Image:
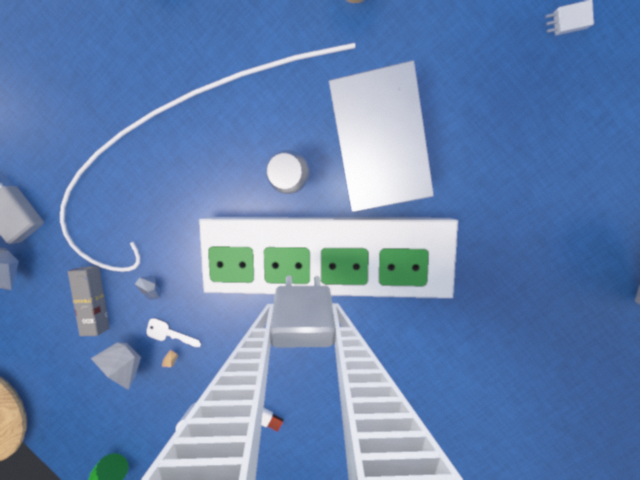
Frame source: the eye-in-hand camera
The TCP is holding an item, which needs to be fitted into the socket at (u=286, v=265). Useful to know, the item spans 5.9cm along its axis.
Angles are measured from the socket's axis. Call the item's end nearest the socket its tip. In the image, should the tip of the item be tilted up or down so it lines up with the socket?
down
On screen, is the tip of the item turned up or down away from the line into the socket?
up
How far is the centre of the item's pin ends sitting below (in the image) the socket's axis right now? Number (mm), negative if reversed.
-0.7
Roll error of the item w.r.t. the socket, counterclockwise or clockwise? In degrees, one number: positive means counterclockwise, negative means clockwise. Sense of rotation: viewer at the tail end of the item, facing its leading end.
-2
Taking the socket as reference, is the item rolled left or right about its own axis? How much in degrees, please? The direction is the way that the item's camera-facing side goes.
2° right
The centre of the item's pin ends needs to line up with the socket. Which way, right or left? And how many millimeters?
18.2 mm left
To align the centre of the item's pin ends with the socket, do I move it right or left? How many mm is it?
18.2 mm left
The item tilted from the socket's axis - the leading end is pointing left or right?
left
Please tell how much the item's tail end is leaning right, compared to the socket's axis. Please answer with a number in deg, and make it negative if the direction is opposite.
7
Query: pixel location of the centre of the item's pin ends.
(303, 277)
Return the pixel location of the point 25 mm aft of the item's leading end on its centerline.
(303, 300)
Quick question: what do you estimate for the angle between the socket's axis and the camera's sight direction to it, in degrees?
17
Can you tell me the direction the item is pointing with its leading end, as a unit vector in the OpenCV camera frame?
[-0.05, -0.45, 0.89]
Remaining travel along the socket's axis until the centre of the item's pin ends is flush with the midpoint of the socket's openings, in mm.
Unclear at this size: probably 24 to 51 mm. A closer look would help.
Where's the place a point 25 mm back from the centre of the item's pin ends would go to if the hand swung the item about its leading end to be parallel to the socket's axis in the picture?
(297, 288)
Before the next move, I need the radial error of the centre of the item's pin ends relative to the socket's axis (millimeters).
18.3
